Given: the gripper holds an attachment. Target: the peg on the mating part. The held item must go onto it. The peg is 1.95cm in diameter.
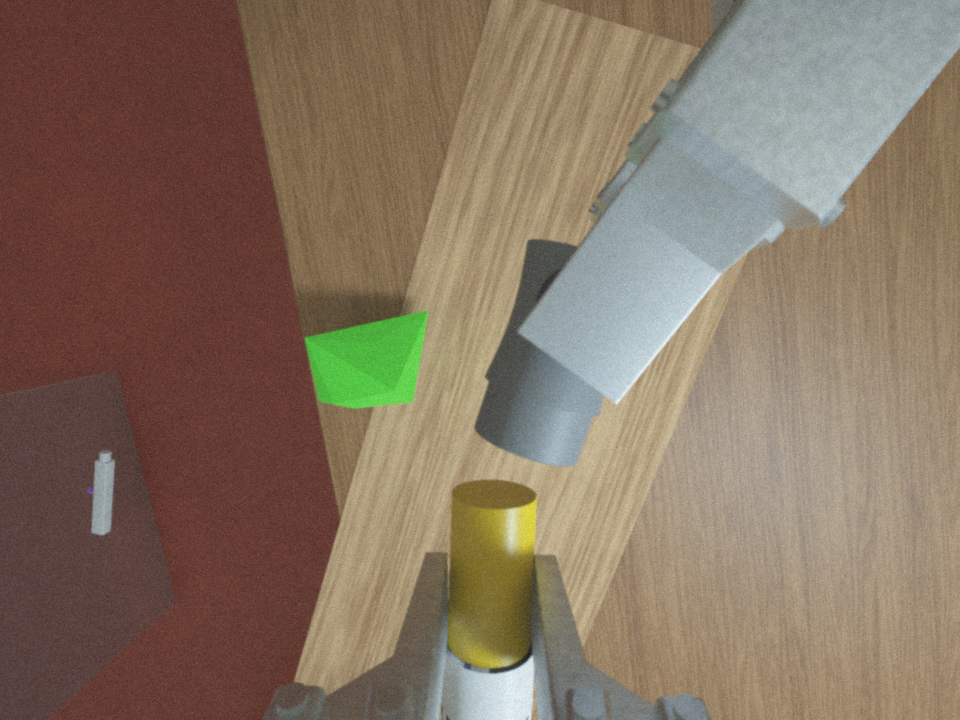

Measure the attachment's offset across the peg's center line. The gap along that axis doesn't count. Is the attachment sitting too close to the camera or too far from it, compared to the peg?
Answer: Too close
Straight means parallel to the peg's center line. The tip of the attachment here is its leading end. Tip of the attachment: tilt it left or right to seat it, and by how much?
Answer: Right by 15.5°
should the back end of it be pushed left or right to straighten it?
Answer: left
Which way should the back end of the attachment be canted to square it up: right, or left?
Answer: It should be canted left.
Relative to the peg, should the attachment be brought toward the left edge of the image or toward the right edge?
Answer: It should be brought toward the left edge.
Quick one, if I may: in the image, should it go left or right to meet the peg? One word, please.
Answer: left
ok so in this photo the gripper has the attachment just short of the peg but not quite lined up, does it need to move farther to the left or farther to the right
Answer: farther to the left
